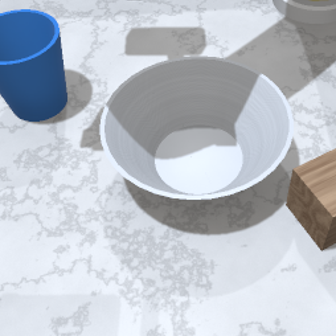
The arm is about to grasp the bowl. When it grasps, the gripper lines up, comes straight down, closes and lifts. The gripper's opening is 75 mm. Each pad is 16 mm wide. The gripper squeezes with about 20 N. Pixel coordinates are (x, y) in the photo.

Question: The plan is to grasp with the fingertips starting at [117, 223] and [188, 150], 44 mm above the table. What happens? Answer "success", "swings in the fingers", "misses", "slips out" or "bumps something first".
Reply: swings in the fingers
